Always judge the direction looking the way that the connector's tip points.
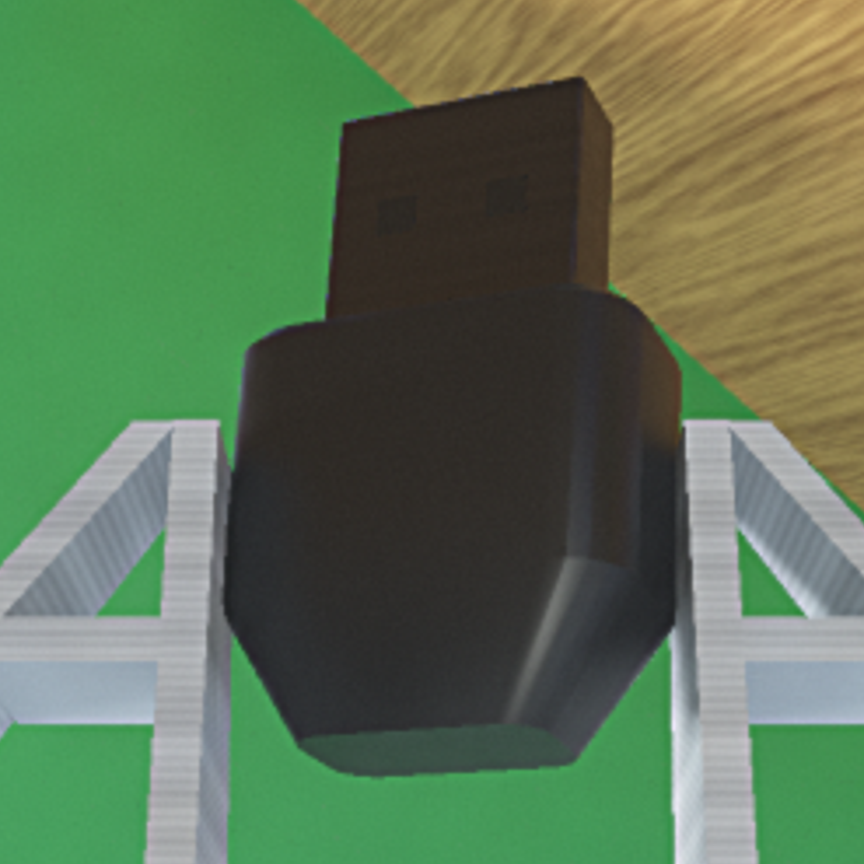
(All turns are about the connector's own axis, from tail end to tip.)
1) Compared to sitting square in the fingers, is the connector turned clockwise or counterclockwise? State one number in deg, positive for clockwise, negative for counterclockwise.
-23

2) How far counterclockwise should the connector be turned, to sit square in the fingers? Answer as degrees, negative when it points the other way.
-23
